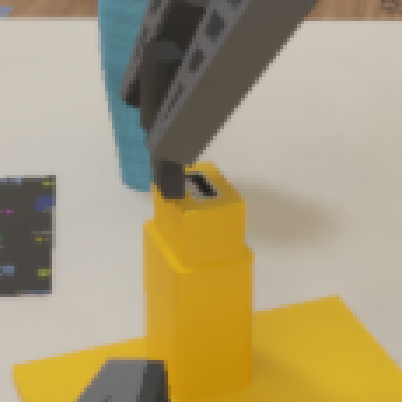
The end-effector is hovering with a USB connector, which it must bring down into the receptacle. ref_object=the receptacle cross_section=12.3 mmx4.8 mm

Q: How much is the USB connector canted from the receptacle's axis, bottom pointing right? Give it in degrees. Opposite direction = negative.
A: 1
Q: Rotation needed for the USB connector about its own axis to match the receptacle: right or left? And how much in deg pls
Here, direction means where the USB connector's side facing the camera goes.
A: Unclear from this view: probably between 11° left and 17° right. I'd look again from closer, or from another side.
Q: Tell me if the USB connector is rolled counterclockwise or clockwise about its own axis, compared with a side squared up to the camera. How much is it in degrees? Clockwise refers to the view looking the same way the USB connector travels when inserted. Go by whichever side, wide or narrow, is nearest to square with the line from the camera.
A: Can't tell exactly from this view: somewhere between 8° counterclockwise and 37° counterclockwise. I'd look again from closer, or from another side.
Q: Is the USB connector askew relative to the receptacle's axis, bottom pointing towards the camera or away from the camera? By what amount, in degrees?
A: 3° towards
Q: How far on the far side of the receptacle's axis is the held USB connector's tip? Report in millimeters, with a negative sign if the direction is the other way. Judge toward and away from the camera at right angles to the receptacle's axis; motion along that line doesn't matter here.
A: -3
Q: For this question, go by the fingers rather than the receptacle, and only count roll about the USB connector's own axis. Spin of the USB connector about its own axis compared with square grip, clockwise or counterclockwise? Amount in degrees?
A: Hard to tell from this view: probably between 8° clockwise and 21° counterclockwise. A closer look or another angle would help.
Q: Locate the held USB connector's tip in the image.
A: (168,189)
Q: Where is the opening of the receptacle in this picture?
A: (198,185)
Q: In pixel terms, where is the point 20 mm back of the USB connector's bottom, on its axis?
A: (165,100)
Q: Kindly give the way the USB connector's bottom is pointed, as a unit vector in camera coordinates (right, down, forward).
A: [-0.03, 0.96, 0.29]
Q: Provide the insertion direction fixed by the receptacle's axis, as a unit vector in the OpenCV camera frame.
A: [-0.06, 0.94, 0.34]
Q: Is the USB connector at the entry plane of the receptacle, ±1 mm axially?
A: yes
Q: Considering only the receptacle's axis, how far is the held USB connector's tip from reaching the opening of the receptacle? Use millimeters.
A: 1 mm
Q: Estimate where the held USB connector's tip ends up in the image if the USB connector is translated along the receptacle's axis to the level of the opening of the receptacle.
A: (168,193)
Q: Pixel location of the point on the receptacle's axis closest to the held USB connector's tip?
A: (198,181)
